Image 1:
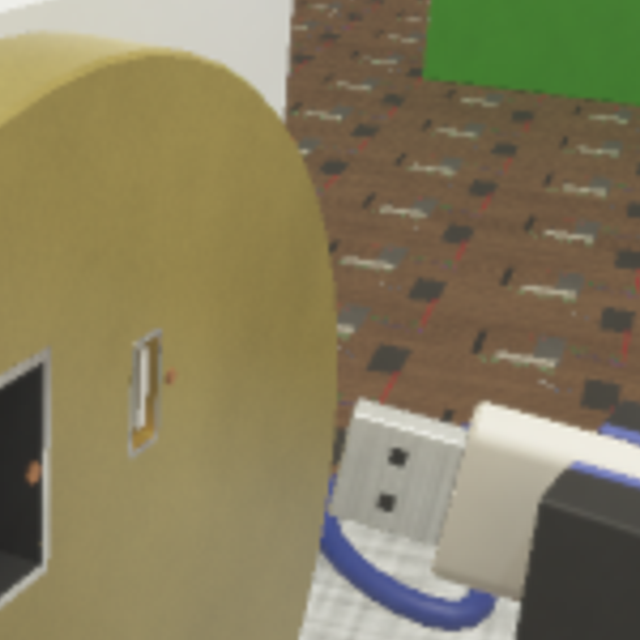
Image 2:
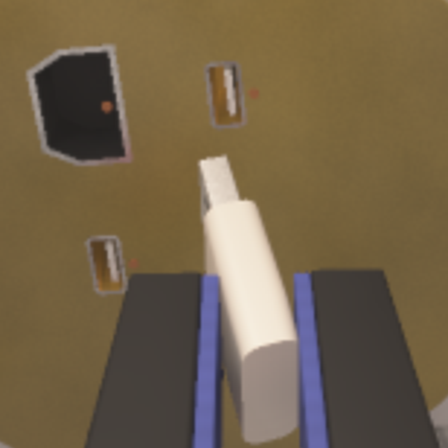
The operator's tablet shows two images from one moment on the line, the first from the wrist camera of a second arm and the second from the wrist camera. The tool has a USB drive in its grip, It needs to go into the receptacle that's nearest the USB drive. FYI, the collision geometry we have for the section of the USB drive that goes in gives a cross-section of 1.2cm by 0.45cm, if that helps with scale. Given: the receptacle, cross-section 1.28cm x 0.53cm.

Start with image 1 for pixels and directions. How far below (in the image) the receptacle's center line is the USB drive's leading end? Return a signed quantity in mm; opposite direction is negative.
1
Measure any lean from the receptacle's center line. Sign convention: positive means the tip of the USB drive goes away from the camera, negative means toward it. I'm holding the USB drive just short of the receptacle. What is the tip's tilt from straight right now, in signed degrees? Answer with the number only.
-16
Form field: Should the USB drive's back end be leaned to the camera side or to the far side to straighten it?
The back end should be leaned 16° to the camera side.
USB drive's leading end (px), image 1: (342, 456)
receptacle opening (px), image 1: (145, 392)
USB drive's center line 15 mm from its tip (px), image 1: (481, 496)
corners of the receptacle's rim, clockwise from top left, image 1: (135, 348), (159, 332), (154, 435), (131, 452)
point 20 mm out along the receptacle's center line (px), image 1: (307, 437)
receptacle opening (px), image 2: (225, 95)
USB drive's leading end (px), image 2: (213, 186)
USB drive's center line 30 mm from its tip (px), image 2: (263, 365)
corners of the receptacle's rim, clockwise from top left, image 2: (208, 66), (235, 64), (242, 123), (215, 125)
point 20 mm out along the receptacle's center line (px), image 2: (223, 164)
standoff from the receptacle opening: 25 mm
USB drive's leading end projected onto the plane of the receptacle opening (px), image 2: (218, 97)
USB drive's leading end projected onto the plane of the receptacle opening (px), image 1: (138, 399)
